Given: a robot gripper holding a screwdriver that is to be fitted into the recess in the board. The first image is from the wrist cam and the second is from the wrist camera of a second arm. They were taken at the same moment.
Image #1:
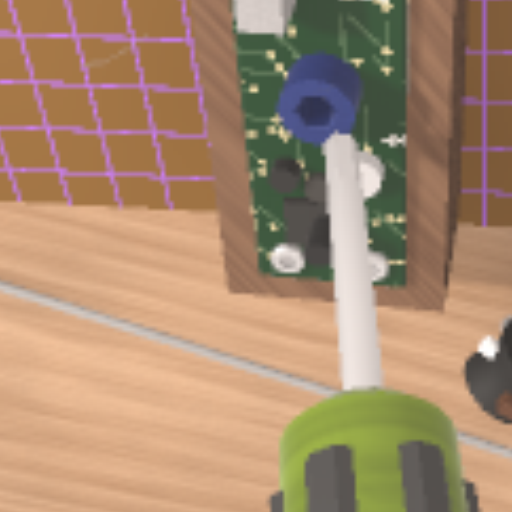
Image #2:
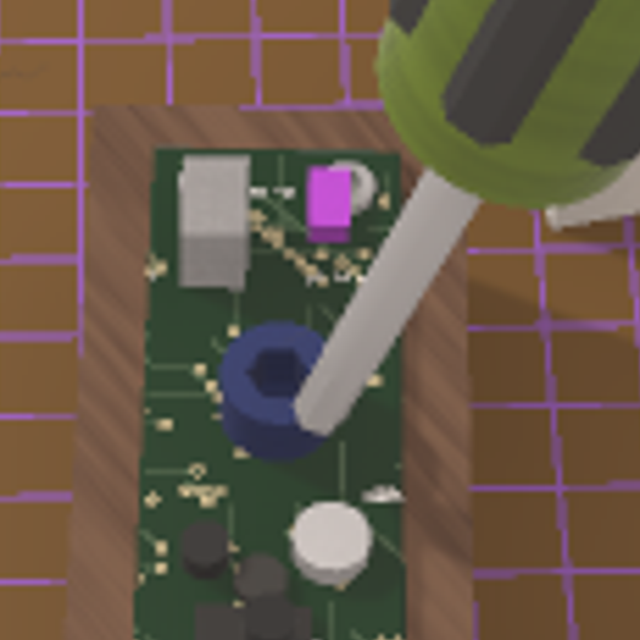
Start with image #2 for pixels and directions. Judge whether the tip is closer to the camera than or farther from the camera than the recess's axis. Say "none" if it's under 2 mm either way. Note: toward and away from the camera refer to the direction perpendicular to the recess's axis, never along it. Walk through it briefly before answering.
Image #2: tip at [317, 412], recess at [280, 372]
Image #1: tip at [340, 143], recess at [316, 113]
Let g be the gap along the axis, d the offset away from image #2's camera, and s the offset to the right in image #2
s ≈ 3.7 mm
In image #2 it looks -3.5 mm out along the axis: 0.53 g + 0.85 d - 0.01 s = -3.5
In image #1 it looks 3.1 mm out along the axis: 0.6 g - 0.77 d - 0.19 s = 3.1
Solving: g = 0.6 mm, d = -4.5 mm
So: closer

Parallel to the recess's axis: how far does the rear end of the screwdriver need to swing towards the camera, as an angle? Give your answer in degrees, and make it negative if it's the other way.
-3

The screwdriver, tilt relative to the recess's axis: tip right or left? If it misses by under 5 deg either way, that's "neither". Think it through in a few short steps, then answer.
Tip at [317, 412]
50 mm back along its center line: [496, 113]
If it were straight, that would be at [347, 66]
The difference has a component of 152.0 px right
At about 13.65 px/mm, that's 152.0 / 13.65 = 11.1 mm
Its rear end leans asin(11.1 / 50) = 13° that way, so its tip points left
So: left

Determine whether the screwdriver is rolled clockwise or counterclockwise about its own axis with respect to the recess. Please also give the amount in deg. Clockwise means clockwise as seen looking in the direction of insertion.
Hard to tell from this view: somewhere between 16 deg clockwise and 13 deg counterclockwise. A closer look or another angle would help.
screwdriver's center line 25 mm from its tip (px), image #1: [352, 268]
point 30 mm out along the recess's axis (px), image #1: [272, 252]
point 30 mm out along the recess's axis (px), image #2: [291, 179]
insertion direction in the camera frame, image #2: [0.03, 0.41, 0.91]
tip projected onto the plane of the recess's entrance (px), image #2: [317, 416]
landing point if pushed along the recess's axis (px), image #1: [341, 141]
